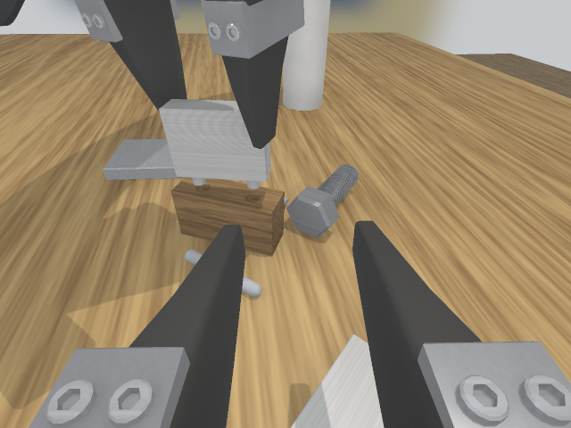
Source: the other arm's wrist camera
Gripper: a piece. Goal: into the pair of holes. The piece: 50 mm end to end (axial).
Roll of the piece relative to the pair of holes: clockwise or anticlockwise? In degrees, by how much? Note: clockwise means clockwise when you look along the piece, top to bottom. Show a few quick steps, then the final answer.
Across its bottom, its midline runs from (194, 182) to (259, 186)
Matched to the pair of holes, that would run from (196, 179) to (258, 190)
So it's rolled about 10° anticlockwise
Answer: anticlockwise, 10°
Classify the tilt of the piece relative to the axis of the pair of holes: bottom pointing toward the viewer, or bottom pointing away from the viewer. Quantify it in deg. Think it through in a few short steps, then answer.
If it were straight, the piece would be seen about 57° from end-on
It's seen about 58° from end-on
Its top leans 58 - 57 = 1° away from the viewer, so its bottom points toward the viewer
Answer: toward, 1°
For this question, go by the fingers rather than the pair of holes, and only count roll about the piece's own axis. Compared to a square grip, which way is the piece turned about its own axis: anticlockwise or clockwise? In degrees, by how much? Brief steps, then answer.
Across its bottom, its midline runs from (194, 182) to (259, 186)
Square in the fingers, that would run from (201, 176) to (254, 194)
So it's rolled about 23° anticlockwise
Answer: anticlockwise, 23°
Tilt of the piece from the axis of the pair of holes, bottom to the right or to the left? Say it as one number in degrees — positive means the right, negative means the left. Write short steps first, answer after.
Bottom at (226, 184)
30 mm back along its center line: (219, 140)
If it were straight, that would be at (221, 140)
The difference has a component of 2.0 px to the left
At about 1.79 px/mm, that's 2.0 / 1.79 = 1.1 mm
Its top leans asin(1.1 / 30) = 2° that way, so its bottom points to the right
Answer: 2
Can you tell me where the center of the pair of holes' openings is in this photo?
(227, 192)
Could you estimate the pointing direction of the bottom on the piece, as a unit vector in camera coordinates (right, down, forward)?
[0.02, 0.79, 0.62]
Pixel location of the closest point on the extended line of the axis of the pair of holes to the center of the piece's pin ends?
(226, 182)
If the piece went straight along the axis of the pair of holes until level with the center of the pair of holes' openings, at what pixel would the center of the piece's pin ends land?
(227, 194)
